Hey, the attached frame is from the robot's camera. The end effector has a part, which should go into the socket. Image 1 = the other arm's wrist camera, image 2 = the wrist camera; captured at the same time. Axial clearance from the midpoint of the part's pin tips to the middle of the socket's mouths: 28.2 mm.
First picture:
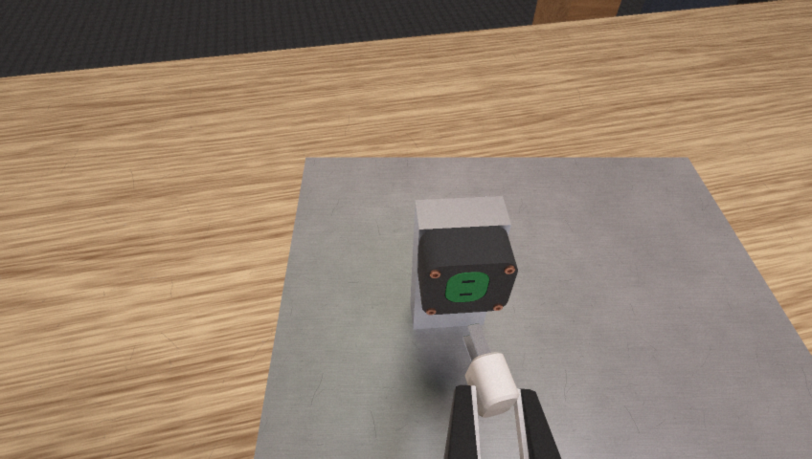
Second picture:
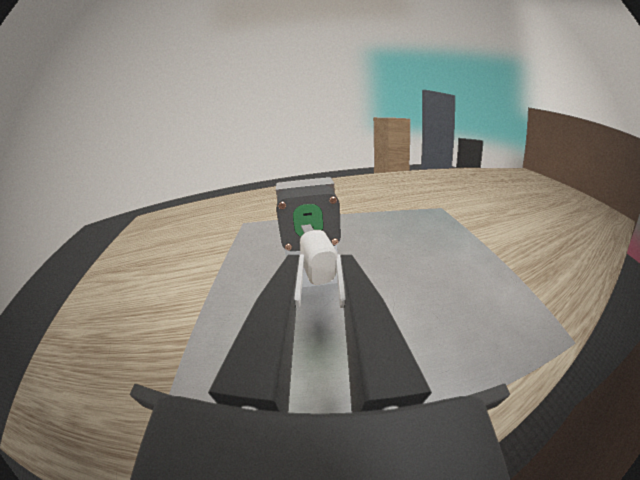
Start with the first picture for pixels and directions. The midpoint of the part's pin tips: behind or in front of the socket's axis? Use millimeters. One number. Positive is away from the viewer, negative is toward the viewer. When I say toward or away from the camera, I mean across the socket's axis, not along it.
-4.3
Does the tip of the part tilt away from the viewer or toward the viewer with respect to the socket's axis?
toward
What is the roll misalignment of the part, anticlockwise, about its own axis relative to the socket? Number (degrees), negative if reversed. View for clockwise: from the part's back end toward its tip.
-4
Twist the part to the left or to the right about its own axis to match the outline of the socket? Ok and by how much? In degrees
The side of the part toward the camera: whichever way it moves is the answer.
4° left
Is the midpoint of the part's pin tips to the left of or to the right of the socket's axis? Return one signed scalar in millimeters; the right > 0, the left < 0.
-2.5
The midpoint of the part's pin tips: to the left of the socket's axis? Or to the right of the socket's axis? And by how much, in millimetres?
2.5 mm left
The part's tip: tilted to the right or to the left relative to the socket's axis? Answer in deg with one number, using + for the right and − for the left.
-9
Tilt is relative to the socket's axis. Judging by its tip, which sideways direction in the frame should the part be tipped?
Right
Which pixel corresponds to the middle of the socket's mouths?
(467, 288)
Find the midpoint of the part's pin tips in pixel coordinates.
(470, 330)
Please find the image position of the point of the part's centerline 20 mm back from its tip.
(484, 366)
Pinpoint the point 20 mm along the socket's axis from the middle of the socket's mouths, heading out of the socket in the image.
(473, 319)
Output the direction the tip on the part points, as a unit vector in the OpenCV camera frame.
[-0.26, -0.78, 0.58]
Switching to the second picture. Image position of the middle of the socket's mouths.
(308, 221)
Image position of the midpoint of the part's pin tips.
(305, 233)
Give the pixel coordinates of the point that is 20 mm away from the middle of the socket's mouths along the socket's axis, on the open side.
(310, 232)
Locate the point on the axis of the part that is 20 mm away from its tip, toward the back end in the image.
(313, 249)
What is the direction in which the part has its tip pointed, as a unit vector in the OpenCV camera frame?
[-0.29, -0.51, 0.81]
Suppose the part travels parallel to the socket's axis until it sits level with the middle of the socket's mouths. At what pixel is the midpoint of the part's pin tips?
(303, 217)
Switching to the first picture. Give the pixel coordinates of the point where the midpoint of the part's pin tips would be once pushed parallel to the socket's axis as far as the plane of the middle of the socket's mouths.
(461, 284)
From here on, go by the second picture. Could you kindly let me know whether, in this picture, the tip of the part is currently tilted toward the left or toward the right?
The tip is tilted toward the left.
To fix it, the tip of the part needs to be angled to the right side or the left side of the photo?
It needs to be angled to the right side.
